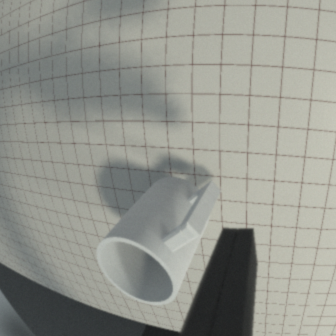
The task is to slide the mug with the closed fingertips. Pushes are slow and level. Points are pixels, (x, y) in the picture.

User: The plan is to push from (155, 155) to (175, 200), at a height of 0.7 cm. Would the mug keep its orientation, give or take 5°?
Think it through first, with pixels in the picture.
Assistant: In the picture, it goes mostly down.
The center of mass is at (165, 229). Projected to the push's height, it's at (179, 208).
The push's line passes through the center of mass.
Pushing down, through the center of mass, slides it with almost no turn.
Answer: Yes.
